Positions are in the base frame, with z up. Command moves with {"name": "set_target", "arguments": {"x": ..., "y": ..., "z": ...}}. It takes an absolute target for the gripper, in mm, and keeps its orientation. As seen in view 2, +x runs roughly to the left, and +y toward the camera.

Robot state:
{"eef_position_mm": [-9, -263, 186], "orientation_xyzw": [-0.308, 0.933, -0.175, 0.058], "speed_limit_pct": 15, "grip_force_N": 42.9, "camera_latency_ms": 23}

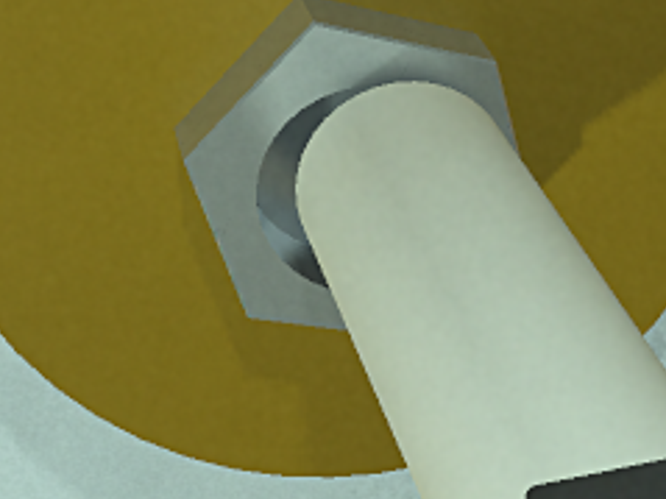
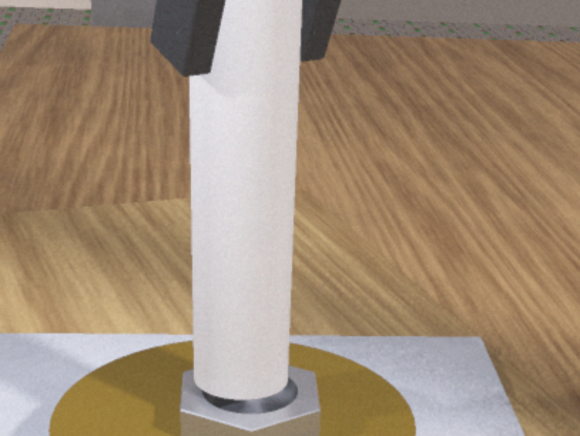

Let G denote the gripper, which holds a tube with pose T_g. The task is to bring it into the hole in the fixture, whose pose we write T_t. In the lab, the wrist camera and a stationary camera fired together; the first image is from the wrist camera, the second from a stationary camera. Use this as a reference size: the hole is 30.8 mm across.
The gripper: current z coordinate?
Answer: 186

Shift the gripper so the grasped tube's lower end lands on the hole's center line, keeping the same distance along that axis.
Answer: {"name": "set_target", "arguments": {"x": -12, "y": -259, "z": 186}}
